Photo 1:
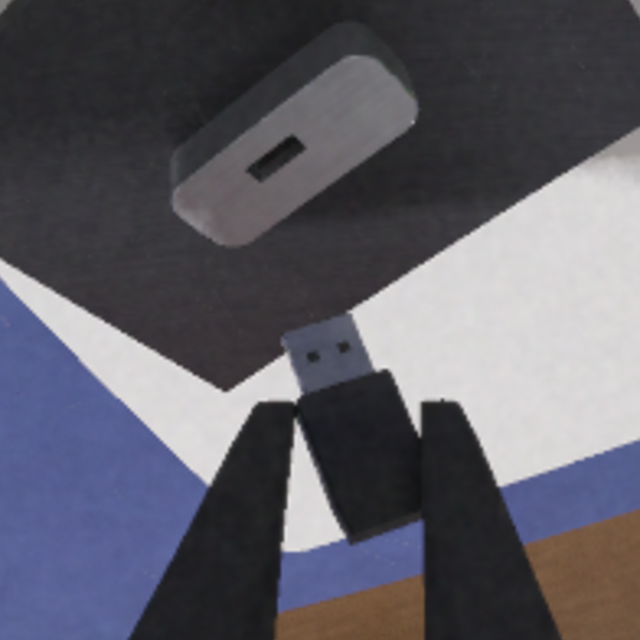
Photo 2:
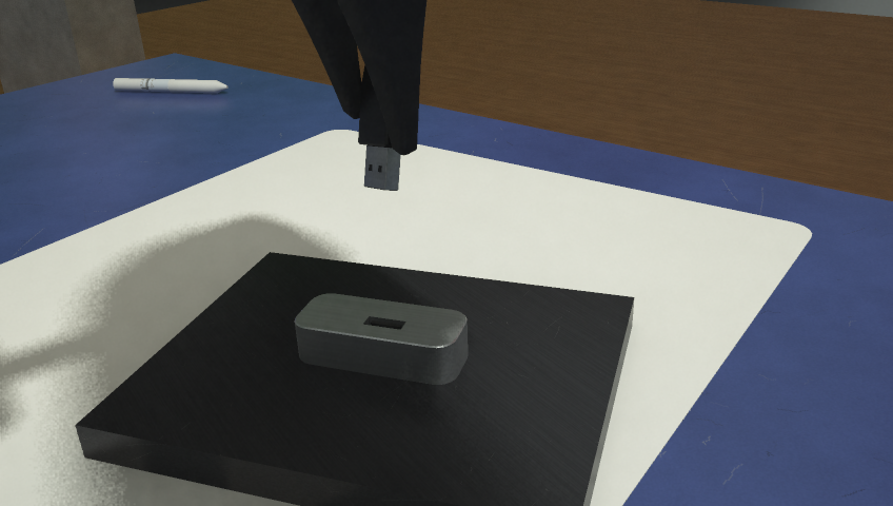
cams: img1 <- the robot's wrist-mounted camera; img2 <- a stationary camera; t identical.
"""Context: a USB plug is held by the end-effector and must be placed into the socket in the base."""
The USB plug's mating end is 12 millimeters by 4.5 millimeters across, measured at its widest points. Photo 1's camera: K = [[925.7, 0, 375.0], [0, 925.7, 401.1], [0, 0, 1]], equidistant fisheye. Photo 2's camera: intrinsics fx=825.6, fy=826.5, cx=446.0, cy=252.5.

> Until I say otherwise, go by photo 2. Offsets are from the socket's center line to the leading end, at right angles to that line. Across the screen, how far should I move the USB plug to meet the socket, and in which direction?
2.0 mm to the left
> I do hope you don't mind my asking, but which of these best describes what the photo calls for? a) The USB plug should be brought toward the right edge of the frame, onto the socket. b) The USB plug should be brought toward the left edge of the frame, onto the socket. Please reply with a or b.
b
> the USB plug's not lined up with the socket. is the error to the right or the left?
to the right
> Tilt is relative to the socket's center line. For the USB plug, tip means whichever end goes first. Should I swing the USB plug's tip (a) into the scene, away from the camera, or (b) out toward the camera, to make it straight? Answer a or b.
a
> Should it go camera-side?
Yes.
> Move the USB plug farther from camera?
No
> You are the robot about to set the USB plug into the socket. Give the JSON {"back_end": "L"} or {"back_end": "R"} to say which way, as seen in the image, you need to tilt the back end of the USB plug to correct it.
{"back_end": "L"}
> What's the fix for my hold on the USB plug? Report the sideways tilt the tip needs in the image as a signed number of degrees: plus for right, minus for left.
8°
